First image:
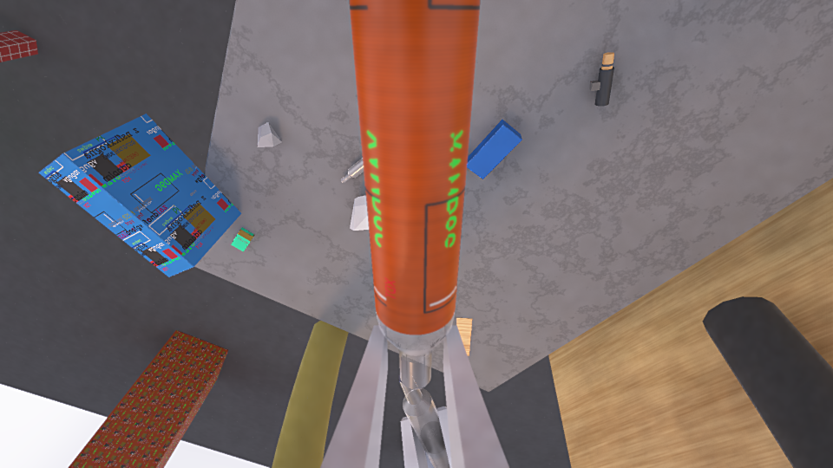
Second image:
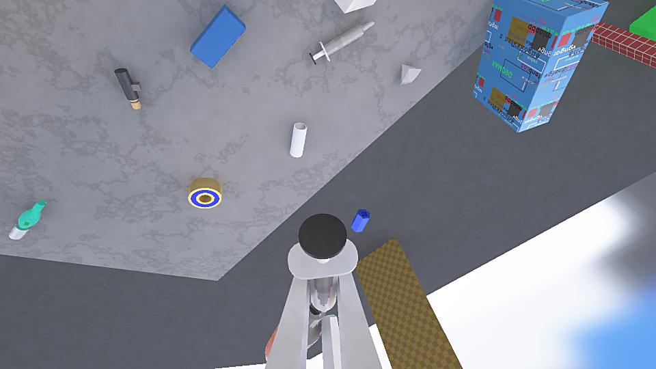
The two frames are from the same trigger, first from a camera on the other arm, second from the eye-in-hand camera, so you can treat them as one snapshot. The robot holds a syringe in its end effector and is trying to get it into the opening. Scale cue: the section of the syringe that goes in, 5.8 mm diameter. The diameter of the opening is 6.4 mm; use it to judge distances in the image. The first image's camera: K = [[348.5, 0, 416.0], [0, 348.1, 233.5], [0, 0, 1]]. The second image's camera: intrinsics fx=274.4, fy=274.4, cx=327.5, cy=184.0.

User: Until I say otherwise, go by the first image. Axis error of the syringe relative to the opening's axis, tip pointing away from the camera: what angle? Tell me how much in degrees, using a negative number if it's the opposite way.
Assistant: 0
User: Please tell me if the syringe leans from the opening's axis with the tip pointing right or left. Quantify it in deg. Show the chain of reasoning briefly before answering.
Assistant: Tip at [404, 376]
50 mm back along its center line: [438, 447]
If it were straight, that would be at [406, 450]
The difference has a component of 31.9 px right
At about 2.36 px/mm, that's 31.9 / 2.36 = 13.5 mm
Its back end leans asin(13.5 / 50) = 16° that way, so its tip points left
So: 16° left
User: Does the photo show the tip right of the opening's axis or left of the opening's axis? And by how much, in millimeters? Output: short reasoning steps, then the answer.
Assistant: Tip at [404, 376], opening at [415, 375]
Gap along the axis ≈ 0.7 mm
Pushed straight in, it lands at [404, 375]
Its miss has a component of 10.8 px left
Scale that way ≈ 2.88 px/mm
Offset = 10.8 / 2.88 = 3.8 mm
So: 3.8 mm left
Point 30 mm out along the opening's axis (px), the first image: [415, 423]
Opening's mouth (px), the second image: [315, 308]
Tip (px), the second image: [323, 307]
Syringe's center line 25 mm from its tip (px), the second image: [323, 291]
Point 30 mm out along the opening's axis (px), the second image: [333, 286]
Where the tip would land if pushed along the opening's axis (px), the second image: [323, 307]
